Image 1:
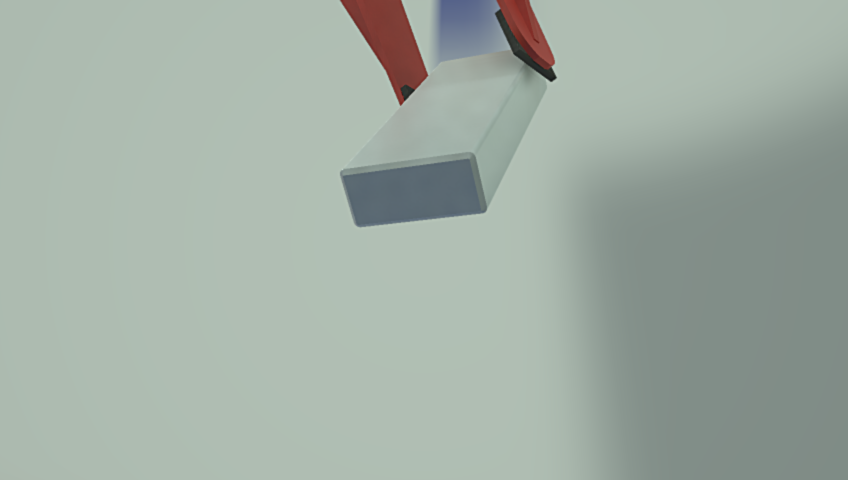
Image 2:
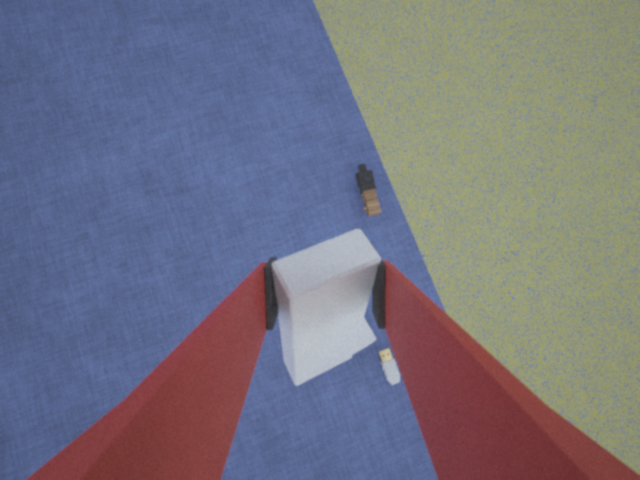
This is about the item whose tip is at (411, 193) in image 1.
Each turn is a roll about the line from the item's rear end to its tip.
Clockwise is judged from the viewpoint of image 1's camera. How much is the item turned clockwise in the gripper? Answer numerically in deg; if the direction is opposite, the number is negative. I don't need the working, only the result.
27

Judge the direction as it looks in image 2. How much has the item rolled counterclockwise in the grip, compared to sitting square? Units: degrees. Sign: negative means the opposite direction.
27
